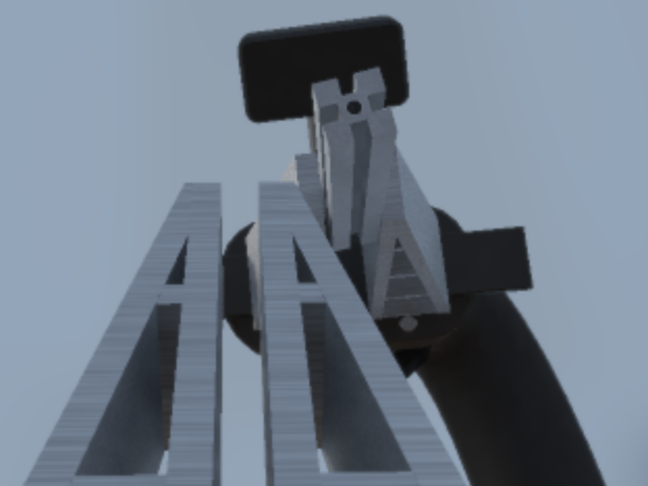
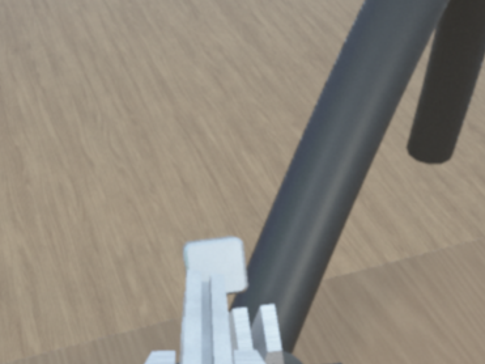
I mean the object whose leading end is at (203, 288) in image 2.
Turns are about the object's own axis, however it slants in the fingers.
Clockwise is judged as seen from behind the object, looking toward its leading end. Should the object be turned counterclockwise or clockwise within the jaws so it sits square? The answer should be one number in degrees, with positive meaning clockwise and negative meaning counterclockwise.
-9
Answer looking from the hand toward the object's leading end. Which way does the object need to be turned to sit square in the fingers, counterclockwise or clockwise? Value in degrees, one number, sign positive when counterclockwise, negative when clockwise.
9
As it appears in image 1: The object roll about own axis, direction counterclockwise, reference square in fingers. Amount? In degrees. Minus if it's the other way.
9
